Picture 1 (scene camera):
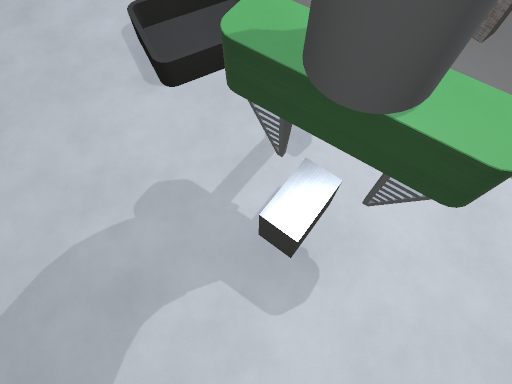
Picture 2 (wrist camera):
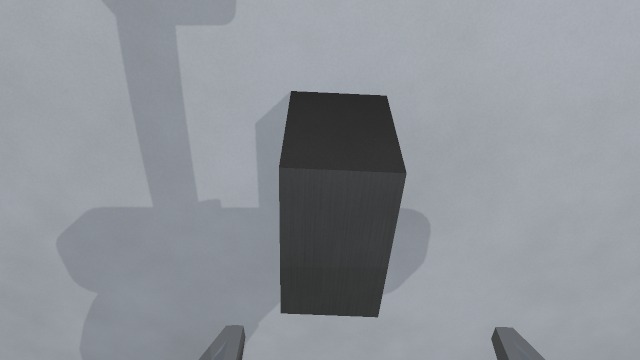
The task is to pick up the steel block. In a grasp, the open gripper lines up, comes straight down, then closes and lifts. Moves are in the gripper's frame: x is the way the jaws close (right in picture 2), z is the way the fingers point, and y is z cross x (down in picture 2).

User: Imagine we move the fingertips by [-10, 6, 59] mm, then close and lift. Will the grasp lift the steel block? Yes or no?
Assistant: Yes

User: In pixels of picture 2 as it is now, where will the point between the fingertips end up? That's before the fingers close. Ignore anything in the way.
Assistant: [325, 199]

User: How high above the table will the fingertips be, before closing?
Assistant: 20 mm

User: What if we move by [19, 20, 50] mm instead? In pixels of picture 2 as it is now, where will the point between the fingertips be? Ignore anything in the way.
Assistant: [409, 244]

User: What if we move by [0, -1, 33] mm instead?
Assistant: [360, 235]

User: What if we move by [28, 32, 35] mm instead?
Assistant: [436, 300]

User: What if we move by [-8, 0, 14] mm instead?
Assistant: [335, 285]

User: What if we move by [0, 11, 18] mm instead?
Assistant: [361, 300]

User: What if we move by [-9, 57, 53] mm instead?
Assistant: [329, 304]
